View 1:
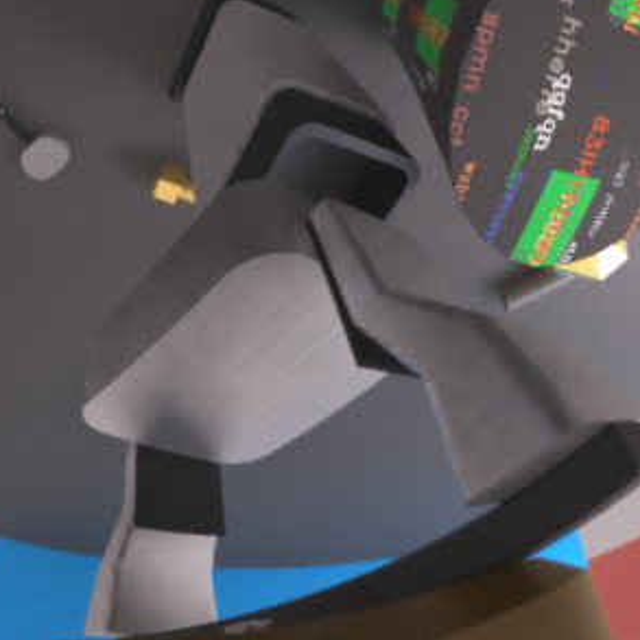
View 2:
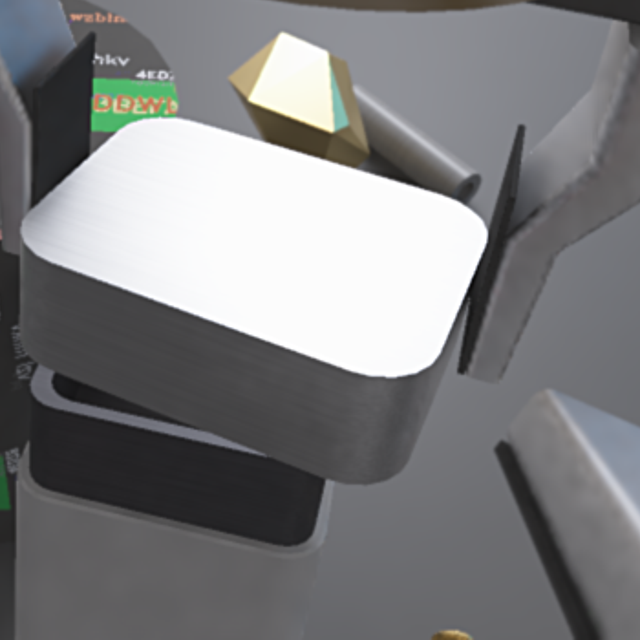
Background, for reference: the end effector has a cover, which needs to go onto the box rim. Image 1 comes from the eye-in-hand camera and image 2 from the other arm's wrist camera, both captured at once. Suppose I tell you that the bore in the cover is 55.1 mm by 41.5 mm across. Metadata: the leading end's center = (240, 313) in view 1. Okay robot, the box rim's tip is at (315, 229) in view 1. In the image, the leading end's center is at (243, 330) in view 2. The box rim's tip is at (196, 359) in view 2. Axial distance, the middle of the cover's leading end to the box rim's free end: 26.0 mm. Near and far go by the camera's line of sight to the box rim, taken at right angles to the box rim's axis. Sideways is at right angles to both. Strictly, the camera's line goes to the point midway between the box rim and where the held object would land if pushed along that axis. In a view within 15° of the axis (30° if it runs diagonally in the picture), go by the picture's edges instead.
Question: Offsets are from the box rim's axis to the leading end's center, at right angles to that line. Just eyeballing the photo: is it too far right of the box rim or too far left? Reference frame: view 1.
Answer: It's too far left.
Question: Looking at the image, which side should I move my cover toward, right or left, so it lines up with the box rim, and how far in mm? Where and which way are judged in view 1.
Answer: Right, 22.1 mm
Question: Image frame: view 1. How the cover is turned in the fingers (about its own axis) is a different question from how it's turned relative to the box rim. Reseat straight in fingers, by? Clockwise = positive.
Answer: -7°
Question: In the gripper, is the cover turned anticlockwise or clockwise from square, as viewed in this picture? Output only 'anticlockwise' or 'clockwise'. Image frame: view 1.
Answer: clockwise
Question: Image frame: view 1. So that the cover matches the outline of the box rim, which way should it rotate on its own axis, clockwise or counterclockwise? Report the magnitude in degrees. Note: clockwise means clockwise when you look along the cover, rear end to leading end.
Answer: counterclockwise, 12°
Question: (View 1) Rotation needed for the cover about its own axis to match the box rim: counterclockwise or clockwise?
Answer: counterclockwise
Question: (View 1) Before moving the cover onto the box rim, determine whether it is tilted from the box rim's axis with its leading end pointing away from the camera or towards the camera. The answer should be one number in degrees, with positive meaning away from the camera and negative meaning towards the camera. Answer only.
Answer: 0
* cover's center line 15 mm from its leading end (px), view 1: (250, 370)
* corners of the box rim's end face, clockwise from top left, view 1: (299, 115), (428, 166), (324, 310), (203, 283)
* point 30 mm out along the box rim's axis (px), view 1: (350, 315)
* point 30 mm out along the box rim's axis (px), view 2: (213, 224)
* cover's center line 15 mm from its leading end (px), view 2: (255, 251)
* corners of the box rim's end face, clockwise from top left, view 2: (86, 269), (351, 324), (330, 470), (20, 400)
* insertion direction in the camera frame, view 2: [-0.07, 0.84, 0.54]
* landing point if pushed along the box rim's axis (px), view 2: (224, 452)
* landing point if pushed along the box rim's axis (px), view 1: (227, 236)
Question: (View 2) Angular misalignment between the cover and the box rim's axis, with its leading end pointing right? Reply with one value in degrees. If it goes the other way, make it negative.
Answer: 0
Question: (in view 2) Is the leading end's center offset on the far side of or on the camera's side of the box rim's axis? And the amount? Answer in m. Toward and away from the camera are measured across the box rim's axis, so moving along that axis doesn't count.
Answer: camera's side, 0.0220 m
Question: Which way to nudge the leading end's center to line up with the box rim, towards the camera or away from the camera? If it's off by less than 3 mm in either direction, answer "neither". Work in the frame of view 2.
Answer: away
